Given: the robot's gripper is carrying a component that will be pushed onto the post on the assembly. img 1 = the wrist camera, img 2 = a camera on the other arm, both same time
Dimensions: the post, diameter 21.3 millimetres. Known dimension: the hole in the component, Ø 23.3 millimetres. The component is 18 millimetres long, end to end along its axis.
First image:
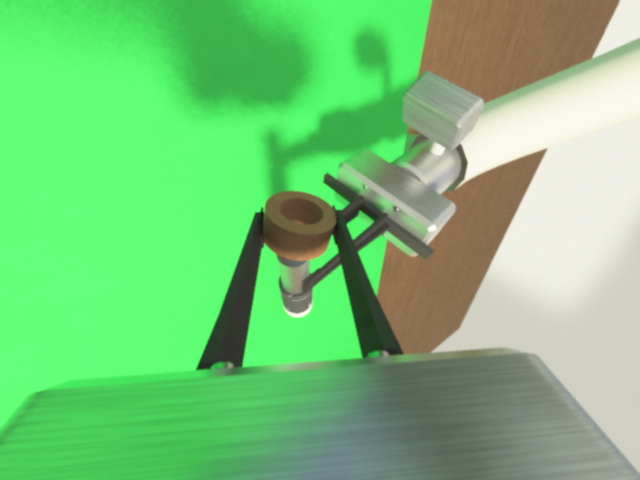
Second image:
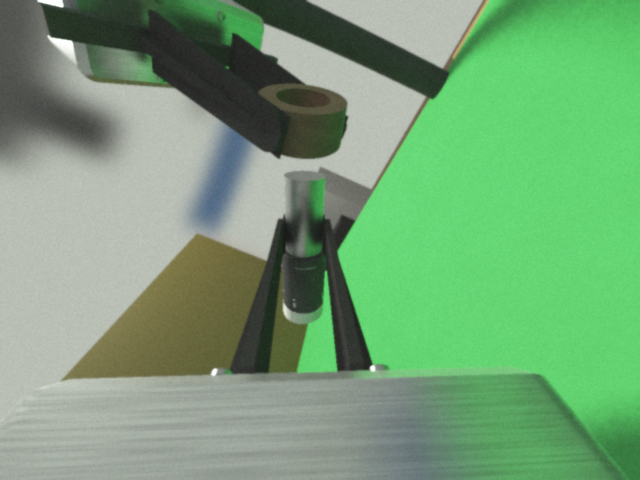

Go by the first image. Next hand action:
Swing the component's rear end 12.2° left and 13.9° closer to the camera, pivoting on its leading end. Move the component 2 mm left. Then guide it straight on.
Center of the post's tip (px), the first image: [293, 252]
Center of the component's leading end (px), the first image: [296, 236]
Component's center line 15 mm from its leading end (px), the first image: [300, 215]
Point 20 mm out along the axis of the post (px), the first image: [291, 234]
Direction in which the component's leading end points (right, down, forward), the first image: [-0.22, 0.73, 0.64]
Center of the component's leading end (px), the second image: [301, 139]
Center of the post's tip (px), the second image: [304, 175]
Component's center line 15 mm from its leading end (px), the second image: [303, 105]
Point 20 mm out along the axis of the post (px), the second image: [305, 133]
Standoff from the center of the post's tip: 18 mm
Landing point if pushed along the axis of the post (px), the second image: [301, 176]
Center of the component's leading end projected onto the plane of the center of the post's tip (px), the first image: [297, 252]

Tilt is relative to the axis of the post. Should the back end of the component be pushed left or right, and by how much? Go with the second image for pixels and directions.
Left, 3.1°

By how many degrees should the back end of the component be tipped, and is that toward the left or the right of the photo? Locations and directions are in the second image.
3.1°, toward the left.
